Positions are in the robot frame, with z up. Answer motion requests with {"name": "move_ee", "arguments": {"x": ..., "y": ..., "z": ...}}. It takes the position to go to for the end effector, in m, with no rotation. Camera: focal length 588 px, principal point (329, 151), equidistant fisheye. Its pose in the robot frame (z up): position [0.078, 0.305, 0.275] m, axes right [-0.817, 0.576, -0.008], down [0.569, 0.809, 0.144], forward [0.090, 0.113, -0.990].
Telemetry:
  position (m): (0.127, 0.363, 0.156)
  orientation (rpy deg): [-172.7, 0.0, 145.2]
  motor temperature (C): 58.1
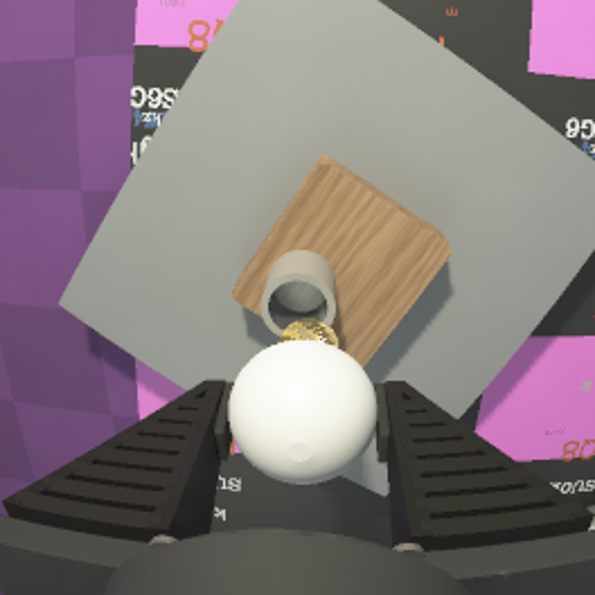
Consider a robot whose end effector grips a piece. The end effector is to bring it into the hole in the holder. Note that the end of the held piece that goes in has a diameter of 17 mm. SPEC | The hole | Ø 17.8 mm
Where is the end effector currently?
(0.127, 0.363, 0.156)
